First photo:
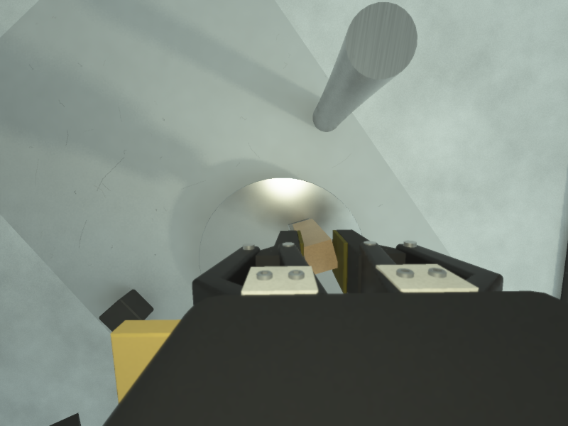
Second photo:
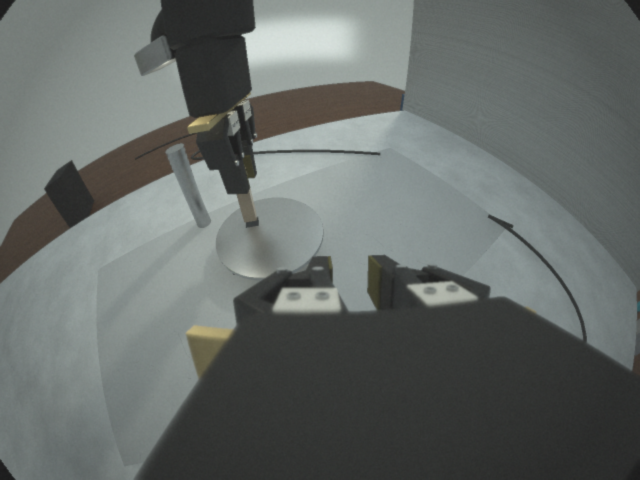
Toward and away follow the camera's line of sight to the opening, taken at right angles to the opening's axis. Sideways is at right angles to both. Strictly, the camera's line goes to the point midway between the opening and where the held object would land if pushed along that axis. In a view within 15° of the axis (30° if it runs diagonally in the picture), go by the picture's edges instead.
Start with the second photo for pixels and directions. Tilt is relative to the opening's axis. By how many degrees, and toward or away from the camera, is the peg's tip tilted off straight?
3 degrees, toward the camera.

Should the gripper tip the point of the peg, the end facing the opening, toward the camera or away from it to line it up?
Away from it

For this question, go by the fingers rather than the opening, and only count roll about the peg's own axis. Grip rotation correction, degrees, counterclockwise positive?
-15°

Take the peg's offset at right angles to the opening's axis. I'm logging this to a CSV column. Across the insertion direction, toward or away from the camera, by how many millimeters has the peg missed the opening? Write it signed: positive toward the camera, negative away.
-2.9

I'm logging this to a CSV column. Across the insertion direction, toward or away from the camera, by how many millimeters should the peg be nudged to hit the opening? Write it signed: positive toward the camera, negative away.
2.9
